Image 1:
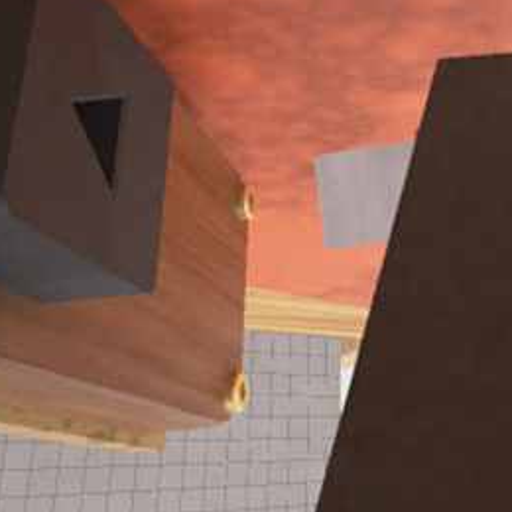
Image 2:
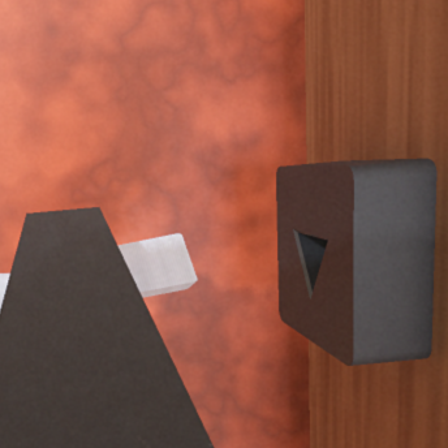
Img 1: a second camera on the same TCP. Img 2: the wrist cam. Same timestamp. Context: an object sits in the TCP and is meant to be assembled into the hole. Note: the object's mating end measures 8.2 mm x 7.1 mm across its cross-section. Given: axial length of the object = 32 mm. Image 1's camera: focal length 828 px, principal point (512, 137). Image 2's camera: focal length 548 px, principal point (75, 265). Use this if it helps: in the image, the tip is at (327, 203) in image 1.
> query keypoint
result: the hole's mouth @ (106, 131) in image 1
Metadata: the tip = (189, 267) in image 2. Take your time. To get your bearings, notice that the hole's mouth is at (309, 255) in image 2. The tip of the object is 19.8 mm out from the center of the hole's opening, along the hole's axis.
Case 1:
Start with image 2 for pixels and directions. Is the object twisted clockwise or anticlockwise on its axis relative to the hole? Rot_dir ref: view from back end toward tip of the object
Clockwise
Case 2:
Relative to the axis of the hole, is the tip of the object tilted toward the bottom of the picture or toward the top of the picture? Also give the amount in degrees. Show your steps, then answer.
Tip at (189, 267)
10 mm back along its center line: (114, 282)
If it were straight, that would be at (113, 274)
The difference has a component of 7.8 px toward the bottom of the picture
At about 7.58 px/mm, that's 7.8 / 7.58 = 1.0 mm
Its back end leans asin(1.0 / 10) = 6° that way, so its tip points toward the top of the picture
Answer: Up, 6 deg
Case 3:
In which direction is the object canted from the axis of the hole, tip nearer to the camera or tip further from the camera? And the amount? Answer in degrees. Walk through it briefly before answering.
If it were straight, the object would be seen about 78° from end-on
It's seen about 80° from end-on
Its back end leans 80 - 78 = 2° further from the camera, so its tip points nearer to the camera
Answer: Nearer, 2 deg
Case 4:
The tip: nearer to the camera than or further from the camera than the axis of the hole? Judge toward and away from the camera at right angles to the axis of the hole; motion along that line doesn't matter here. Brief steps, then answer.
Image 2: tip at (189, 267), hole at (309, 255)
Image 1: tip at (327, 203), hole at (106, 131)
Let g be the gap along the axis, d the offset away from image 2's camera, and s the offset downward in image 2
s ≈ 0.1 mm
In image 2 it looks 14.7 mm out along the axis: 0.91 g + 0.41 d = 14.7
In image 1 it looks 8.1 mm across the axis (down is positive): -0.96 d - 0.28 s = 8.1
Solving: g = 20.0 mm, d = -8.5 mm
Answer: Nearer
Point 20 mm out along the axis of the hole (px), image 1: (325, 111)
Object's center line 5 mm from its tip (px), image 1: (382, 194)
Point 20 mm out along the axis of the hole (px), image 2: (175, 268)
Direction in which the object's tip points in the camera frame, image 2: [0.98, -0.19, -0.03]
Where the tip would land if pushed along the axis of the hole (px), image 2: (338, 253)
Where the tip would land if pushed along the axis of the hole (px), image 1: (104, 223)
